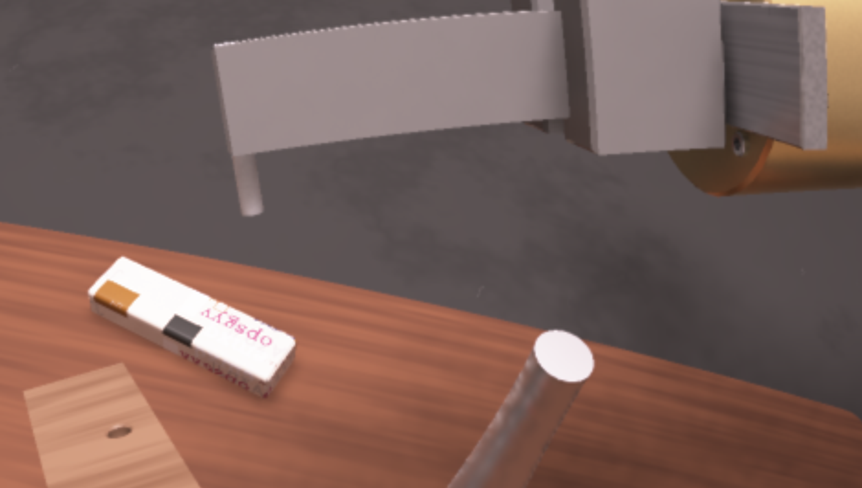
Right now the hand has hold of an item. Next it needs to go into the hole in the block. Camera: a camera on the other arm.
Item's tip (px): x=252, y=212
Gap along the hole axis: 43.4 mm
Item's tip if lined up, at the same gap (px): x=73, y=243
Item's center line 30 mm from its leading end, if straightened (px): x=227, y=63
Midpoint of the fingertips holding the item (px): x=221, y=98
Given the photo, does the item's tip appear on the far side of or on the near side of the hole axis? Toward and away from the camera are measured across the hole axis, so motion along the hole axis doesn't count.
Near side
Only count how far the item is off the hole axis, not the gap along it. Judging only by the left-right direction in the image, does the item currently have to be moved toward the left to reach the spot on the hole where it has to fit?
Yes
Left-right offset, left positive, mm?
-36.3 mm
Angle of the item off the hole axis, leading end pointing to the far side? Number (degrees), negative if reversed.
0
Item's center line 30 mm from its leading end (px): x=227, y=63
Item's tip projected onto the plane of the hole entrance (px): x=283, y=407
